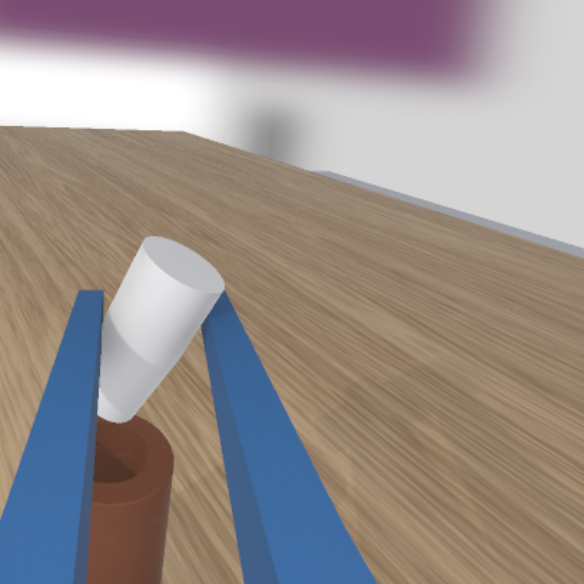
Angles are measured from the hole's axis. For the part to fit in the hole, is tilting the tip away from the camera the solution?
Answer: No
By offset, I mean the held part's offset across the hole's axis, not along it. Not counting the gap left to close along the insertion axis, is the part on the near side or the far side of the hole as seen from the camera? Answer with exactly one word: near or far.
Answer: far
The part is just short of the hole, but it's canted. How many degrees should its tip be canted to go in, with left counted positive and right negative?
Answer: -21.8°
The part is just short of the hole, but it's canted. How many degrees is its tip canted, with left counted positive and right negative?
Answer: +21.8°
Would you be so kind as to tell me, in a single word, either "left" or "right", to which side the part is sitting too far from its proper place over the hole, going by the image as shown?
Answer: left
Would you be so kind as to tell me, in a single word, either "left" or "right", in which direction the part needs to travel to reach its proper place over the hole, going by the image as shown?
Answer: right
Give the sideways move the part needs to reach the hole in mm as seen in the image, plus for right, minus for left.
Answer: +0.9 mm
